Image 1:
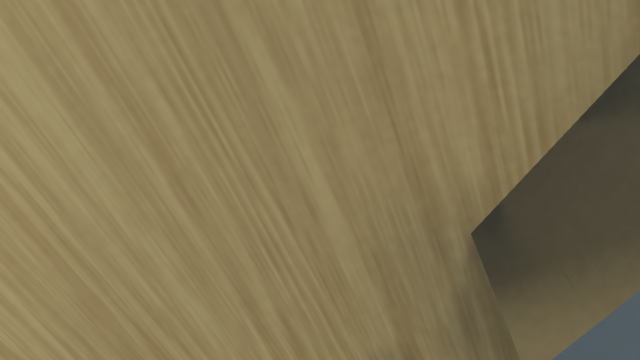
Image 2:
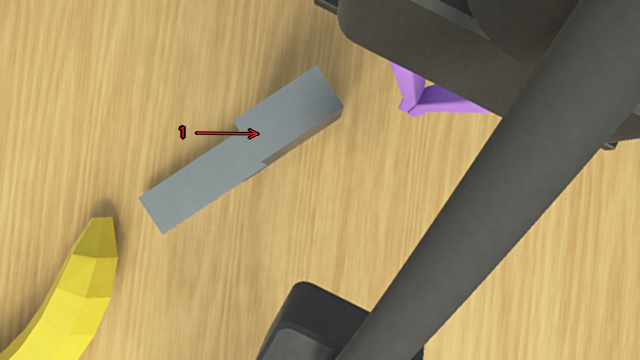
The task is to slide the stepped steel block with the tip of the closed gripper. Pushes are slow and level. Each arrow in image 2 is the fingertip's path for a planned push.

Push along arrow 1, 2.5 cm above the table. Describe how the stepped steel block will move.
It slides along with almost no turn.
